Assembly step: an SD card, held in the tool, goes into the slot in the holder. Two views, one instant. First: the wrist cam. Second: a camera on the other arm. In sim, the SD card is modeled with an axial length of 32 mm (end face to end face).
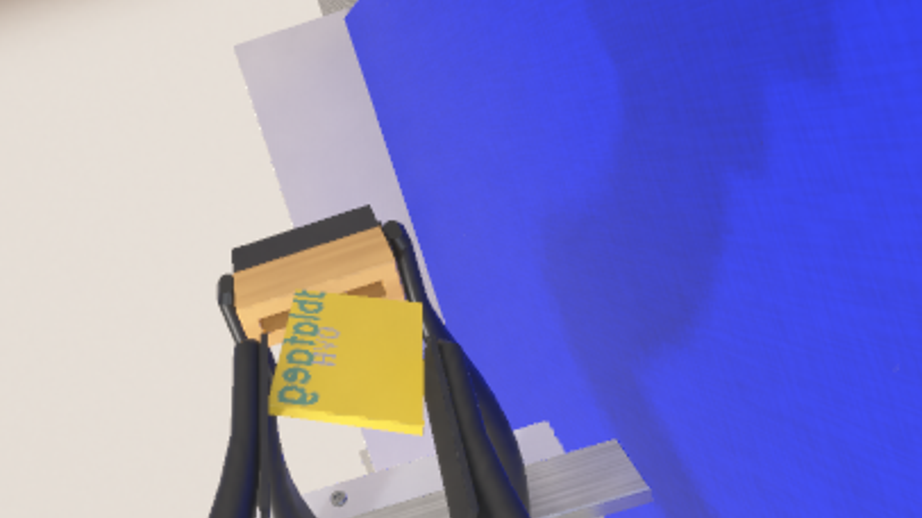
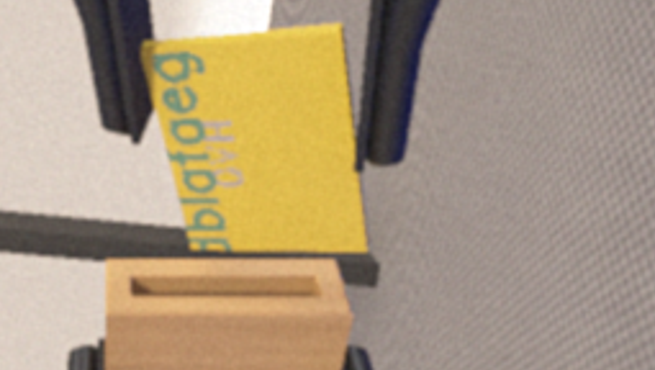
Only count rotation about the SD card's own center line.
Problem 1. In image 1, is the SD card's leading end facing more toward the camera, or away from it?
Away

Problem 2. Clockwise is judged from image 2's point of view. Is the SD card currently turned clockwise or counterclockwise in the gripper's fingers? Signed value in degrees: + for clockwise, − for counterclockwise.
0
